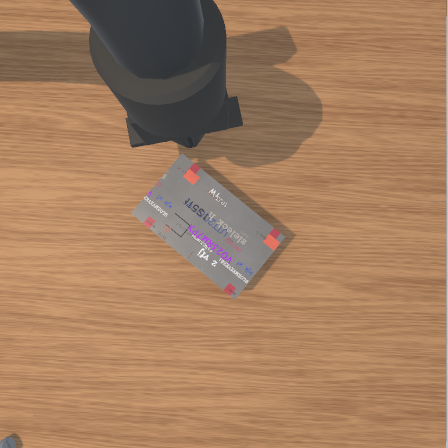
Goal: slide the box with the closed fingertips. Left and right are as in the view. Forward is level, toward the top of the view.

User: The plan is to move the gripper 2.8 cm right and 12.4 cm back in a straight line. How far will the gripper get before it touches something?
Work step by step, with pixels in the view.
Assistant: Path of the gripper's tip: [191, 144] to [221, 274]
Height above the table: 1.3 cm to 1.3 cm
After 0.9 cm, a finger hits the box at [181, 153].
Answer: About 0.9 cm
